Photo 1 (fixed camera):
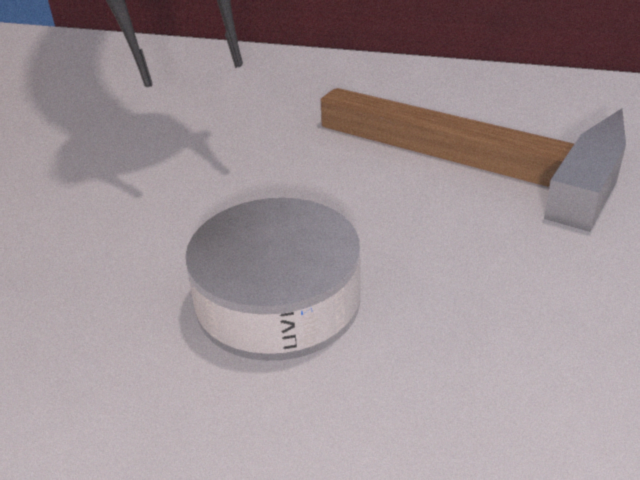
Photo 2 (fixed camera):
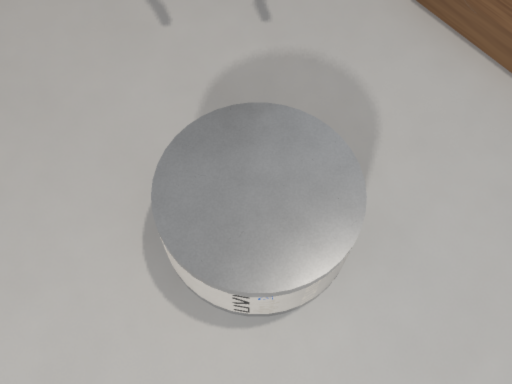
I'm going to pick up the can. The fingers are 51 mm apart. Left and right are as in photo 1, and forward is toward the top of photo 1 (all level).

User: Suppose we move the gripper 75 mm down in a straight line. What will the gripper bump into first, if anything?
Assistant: The table
